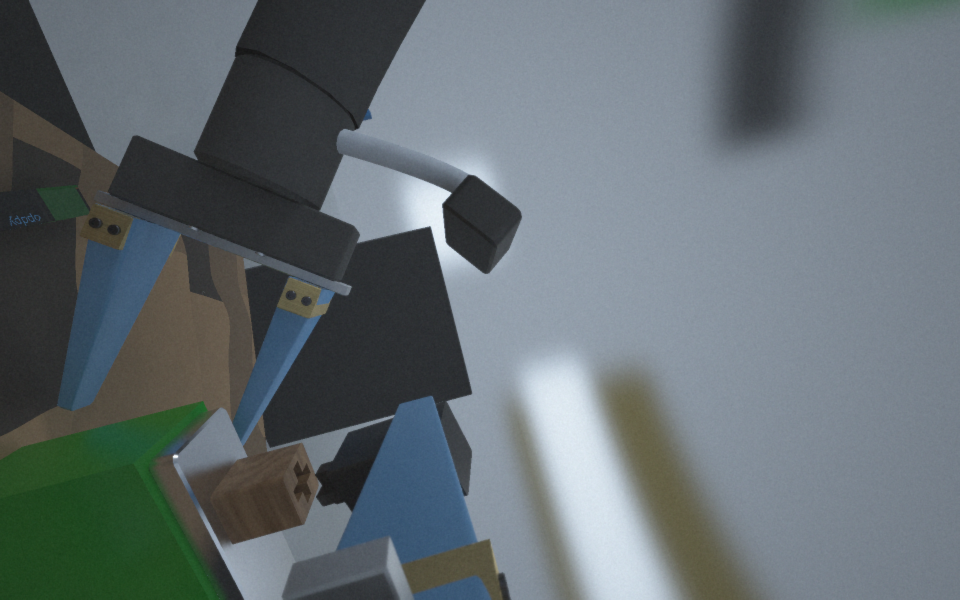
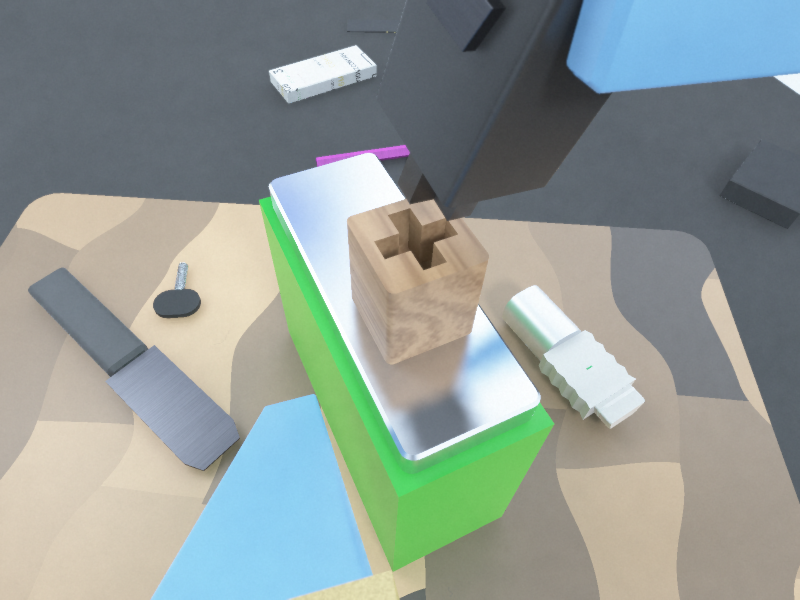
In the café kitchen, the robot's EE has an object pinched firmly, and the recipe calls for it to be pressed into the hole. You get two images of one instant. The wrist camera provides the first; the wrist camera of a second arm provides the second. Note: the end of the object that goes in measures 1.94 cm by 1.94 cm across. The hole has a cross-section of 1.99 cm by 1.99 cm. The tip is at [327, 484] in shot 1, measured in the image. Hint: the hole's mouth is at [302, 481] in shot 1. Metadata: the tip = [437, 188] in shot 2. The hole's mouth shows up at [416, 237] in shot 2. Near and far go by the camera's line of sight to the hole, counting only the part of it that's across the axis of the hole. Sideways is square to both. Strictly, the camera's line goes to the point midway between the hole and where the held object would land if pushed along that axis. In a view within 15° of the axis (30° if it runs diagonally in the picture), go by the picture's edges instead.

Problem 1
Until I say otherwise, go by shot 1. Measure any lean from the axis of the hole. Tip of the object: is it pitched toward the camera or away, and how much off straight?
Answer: Away, 15°
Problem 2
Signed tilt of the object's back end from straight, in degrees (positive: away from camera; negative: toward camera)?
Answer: -15°
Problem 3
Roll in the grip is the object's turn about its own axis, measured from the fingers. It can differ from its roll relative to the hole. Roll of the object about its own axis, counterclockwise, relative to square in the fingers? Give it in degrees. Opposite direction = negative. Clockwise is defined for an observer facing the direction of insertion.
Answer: +1
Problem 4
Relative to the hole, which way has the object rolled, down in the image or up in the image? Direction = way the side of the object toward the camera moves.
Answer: down
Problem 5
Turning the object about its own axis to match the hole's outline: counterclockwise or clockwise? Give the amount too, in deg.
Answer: 3° clockwise
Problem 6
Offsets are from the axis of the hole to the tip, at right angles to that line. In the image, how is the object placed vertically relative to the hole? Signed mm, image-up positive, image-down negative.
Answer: -4 mm
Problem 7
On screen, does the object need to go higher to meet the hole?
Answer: Yes
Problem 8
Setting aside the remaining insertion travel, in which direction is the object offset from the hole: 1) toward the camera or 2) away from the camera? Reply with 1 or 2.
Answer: 1
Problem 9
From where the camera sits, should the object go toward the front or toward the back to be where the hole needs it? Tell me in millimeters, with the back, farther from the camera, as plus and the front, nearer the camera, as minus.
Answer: +4 mm
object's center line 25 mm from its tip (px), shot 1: [374, 470]
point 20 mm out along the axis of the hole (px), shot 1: [344, 470]
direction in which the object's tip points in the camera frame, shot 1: [-0.92, 0.34, 0.17]
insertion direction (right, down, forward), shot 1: [-0.97, 0.24, -0.07]
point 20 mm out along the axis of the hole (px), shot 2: [421, 174]
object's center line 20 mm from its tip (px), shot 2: [471, 121]
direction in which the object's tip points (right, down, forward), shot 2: [-0.28, 0.52, 0.81]
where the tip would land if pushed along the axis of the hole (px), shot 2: [433, 227]
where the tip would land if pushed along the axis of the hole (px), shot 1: [299, 492]
